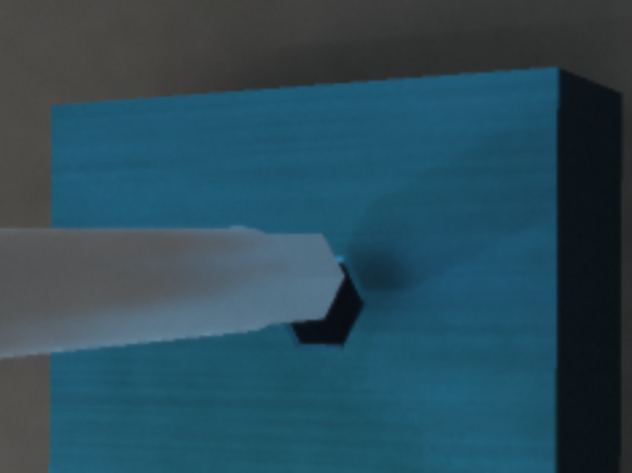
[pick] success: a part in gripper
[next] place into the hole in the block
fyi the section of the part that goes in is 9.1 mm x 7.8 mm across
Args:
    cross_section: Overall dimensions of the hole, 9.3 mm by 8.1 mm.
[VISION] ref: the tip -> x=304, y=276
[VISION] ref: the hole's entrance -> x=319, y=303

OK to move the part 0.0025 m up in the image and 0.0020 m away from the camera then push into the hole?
Not yet. That move goes the wrong way. Tilt the part's back end 4° up in the image, pivoting on its tip. Shift the part 0.0025 m down in the image and 0.0020 m away from the camera. Then slide it straight in.
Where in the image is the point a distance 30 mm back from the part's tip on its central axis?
x=104, y=287
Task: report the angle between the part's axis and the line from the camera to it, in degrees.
31°
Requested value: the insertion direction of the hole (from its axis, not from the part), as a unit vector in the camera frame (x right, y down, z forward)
[0.45, 0.01, 0.89]
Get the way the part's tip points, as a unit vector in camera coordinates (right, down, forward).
[0.45, -0.06, 0.89]
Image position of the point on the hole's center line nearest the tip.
x=284, y=301
